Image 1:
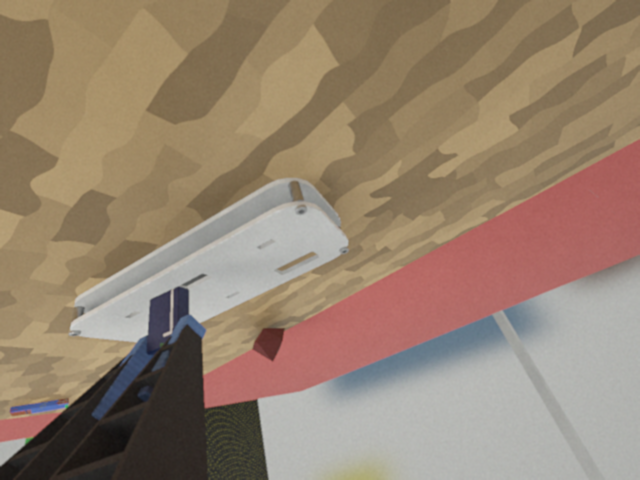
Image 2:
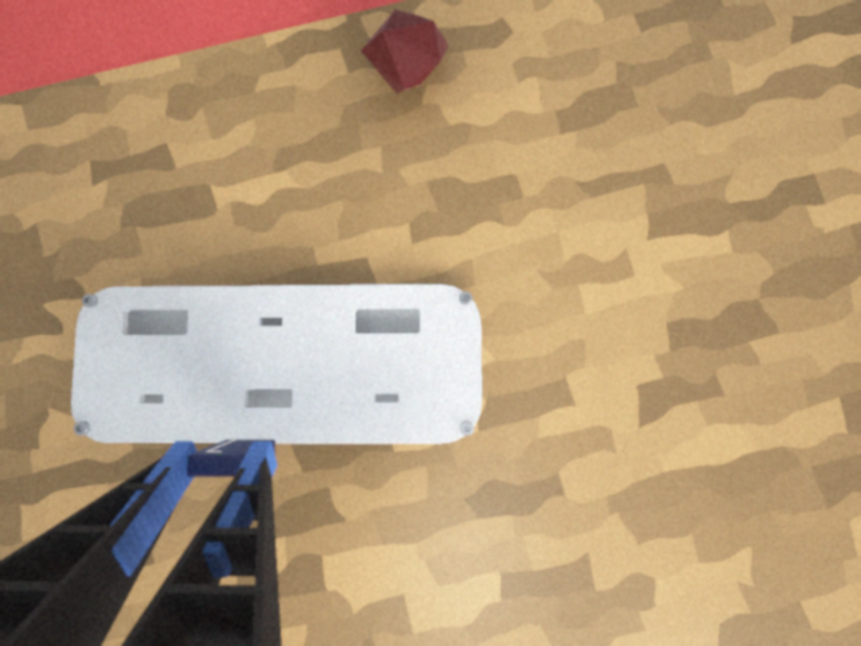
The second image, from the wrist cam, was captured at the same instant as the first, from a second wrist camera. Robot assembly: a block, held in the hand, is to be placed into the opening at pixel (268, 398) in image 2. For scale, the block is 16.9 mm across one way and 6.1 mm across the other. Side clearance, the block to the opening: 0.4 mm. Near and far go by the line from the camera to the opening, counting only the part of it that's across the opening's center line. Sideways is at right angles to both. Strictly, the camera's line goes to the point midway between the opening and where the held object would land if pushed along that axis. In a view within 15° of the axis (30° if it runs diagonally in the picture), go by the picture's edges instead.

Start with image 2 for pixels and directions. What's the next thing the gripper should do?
Swing the block's rear end 3° further from the camera, pivoting on its leading end. Move the block 14 mm toward the top of the picture and 7 mm nearer to the camera. Then guide it straight in.
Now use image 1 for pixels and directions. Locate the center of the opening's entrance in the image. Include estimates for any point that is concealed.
(194, 282)
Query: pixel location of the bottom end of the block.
(169, 293)
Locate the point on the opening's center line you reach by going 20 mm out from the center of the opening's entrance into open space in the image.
(196, 321)
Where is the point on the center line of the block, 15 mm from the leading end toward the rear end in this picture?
(168, 327)
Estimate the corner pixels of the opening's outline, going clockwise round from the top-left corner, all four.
(175, 287), (202, 273), (213, 277), (186, 290)
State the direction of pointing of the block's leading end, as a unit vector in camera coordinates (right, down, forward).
[-0.22, -0.84, 0.50]
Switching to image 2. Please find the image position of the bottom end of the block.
(250, 448)
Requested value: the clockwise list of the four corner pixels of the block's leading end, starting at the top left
(227, 440), (274, 440), (273, 455), (227, 455)
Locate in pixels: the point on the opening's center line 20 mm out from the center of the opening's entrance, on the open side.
(242, 405)
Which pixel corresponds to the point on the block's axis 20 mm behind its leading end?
(222, 463)
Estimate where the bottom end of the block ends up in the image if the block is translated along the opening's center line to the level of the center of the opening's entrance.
(263, 441)
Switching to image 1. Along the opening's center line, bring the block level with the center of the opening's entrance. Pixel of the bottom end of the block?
(169, 272)
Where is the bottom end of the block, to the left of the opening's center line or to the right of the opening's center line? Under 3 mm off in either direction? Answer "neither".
Left
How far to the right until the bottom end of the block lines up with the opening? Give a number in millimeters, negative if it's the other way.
10
